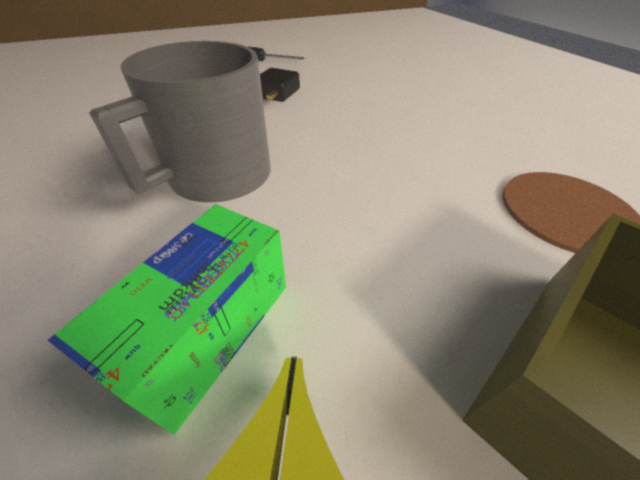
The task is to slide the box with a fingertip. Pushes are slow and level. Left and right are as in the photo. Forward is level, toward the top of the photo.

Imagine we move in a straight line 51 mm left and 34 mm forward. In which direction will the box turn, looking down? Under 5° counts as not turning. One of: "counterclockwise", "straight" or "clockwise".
counterclockwise

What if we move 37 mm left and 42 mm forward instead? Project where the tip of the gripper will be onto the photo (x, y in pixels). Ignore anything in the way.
[229, 286]

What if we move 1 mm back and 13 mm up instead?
[292, 357]
